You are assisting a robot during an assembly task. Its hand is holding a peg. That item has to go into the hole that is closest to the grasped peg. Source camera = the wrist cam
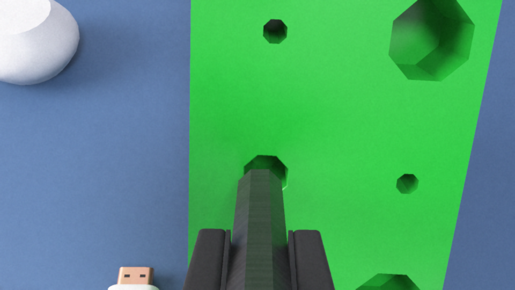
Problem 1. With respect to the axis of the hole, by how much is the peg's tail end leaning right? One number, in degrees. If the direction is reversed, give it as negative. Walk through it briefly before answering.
Tip at [259, 188]
50 mm back along its center line: [258, 280]
If it were straight, that would be at [259, 281]
The difference has a component of 0.2 px left
At about 4.57 px/mm, that's 0.2 / 4.57 = 0.0 mm
Its tail end leans asin(0.0 / 50) = 0° that way
So: 0
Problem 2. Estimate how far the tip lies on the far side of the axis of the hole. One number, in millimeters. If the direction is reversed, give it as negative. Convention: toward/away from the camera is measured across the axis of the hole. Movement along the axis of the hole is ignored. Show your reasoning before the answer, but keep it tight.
Tip at [259, 188], hole at [265, 176]
Gap along the axis ≈ 6.9 mm
Pushed straight in, it lands at [259, 179]
Its miss has a component of 3.0 px farther from the camera
Scale that way ≈ 2.86 px/mm
Offset = 3.0 / 2.86 = 1.0 mm
So: 1.0
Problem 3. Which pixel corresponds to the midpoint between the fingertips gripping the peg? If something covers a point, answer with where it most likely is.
[259, 251]
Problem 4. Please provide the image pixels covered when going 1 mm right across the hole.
3.1
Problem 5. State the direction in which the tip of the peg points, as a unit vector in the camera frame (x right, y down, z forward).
[0.01, -0.33, 0.94]
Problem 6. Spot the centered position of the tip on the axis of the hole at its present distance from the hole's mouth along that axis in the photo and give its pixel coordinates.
[265, 184]
